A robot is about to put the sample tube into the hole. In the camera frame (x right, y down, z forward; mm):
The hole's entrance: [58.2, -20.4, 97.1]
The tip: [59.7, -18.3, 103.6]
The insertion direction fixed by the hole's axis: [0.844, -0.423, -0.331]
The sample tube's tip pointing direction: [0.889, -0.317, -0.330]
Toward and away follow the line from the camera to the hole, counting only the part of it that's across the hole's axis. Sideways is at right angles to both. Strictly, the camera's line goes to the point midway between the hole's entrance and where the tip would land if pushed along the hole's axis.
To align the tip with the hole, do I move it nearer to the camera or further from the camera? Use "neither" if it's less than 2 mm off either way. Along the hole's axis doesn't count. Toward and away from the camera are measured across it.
Nearer
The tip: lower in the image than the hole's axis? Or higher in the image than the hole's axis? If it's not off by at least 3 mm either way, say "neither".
neither
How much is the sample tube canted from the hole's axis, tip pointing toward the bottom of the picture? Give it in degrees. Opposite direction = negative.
7
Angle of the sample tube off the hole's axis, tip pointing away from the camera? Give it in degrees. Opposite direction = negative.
0
